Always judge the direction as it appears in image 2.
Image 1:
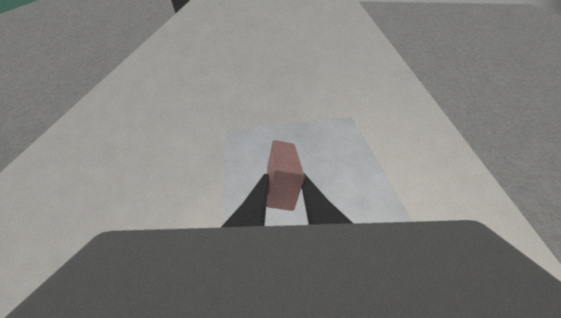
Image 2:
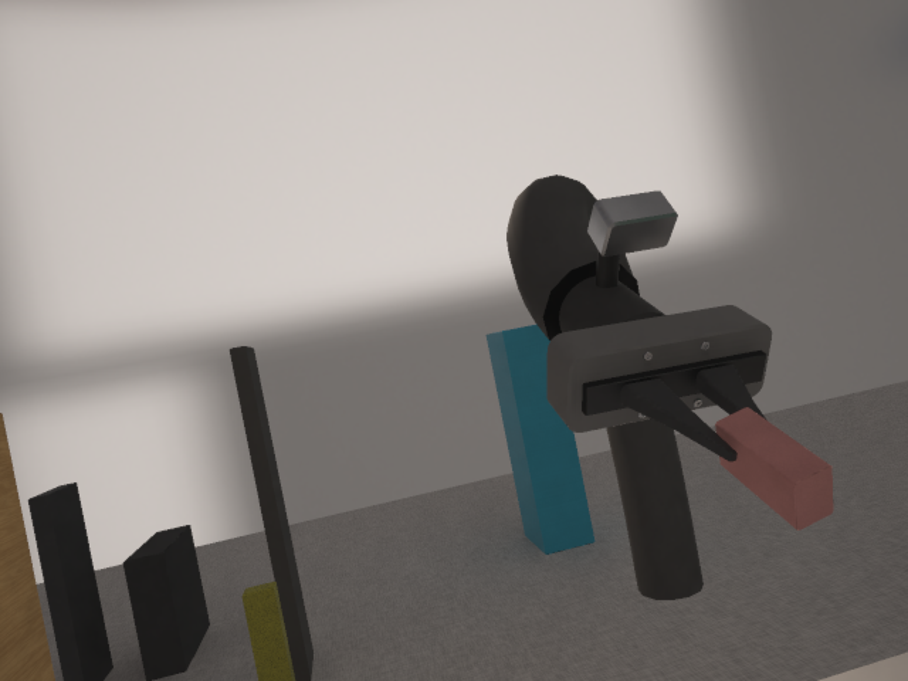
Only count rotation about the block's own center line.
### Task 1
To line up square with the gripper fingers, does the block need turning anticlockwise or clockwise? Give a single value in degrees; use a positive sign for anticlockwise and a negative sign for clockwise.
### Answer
-14
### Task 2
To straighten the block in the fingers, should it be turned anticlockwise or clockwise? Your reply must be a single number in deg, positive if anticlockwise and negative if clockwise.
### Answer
-14
